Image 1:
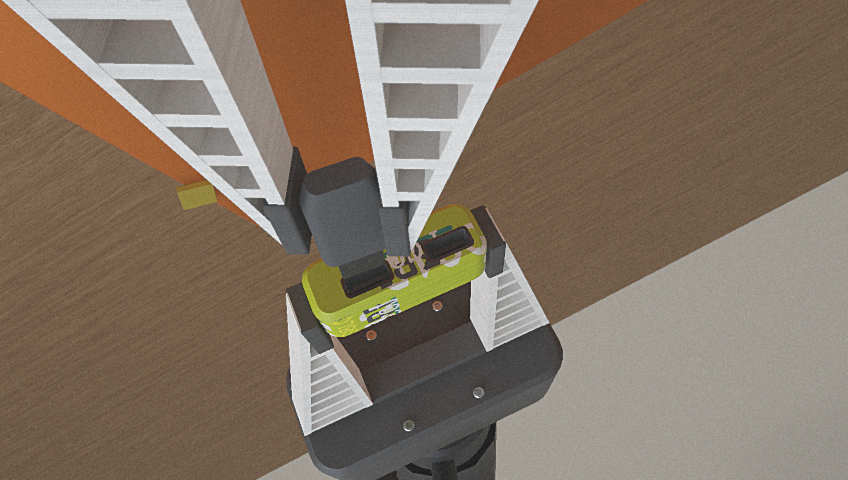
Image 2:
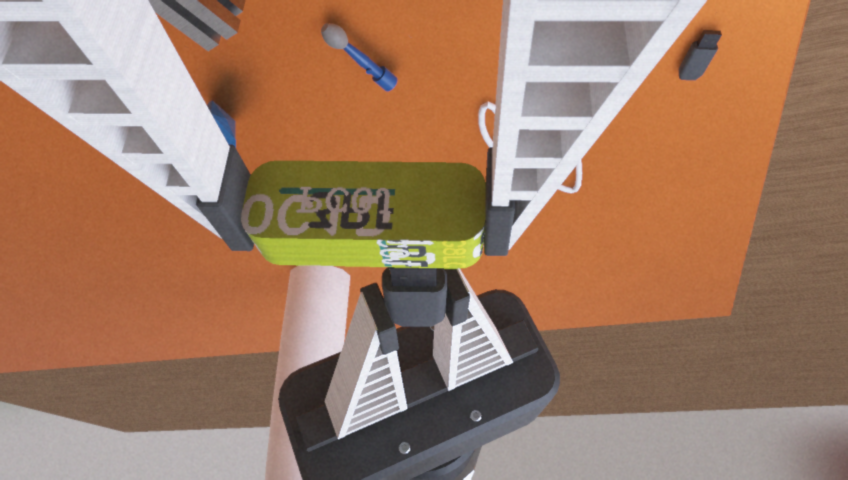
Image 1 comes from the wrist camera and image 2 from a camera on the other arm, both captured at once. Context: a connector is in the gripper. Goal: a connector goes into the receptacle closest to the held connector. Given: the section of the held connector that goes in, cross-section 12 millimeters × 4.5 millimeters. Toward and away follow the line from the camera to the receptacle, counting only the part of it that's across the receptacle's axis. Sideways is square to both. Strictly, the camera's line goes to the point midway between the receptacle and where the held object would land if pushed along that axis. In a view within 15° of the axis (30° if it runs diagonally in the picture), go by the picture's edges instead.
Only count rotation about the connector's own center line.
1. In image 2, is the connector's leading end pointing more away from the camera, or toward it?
toward

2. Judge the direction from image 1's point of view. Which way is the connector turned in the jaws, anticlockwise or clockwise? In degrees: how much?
anticlockwise, 24°

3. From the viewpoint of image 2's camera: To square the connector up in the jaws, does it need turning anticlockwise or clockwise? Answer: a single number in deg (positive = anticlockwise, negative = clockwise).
+24
